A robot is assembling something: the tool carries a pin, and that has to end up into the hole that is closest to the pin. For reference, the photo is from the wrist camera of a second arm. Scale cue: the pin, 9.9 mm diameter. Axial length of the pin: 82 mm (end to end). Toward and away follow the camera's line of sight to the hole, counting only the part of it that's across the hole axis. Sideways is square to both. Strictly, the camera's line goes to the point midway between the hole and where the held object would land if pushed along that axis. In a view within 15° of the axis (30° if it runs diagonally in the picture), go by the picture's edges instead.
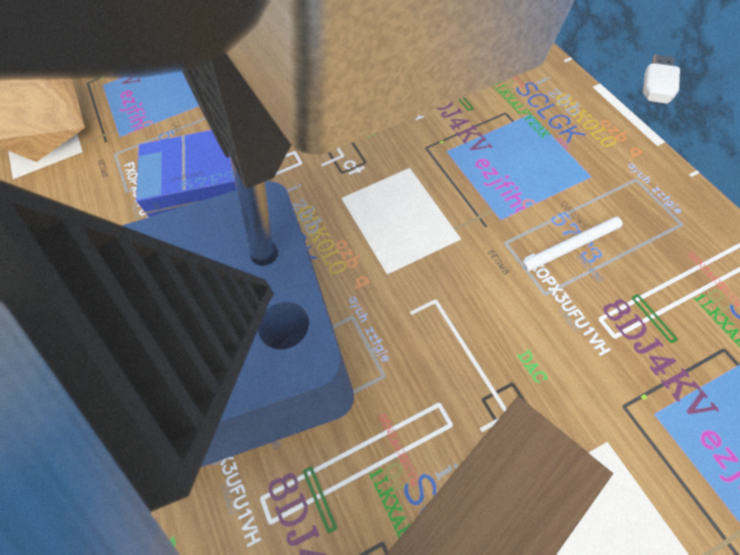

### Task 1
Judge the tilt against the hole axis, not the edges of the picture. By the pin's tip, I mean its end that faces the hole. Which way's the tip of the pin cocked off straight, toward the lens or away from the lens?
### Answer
Away
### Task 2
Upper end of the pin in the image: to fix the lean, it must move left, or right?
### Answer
left
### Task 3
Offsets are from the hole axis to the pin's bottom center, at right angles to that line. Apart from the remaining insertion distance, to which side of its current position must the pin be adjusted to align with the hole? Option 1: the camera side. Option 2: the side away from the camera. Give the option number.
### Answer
2
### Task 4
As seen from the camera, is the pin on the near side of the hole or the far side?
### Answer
near
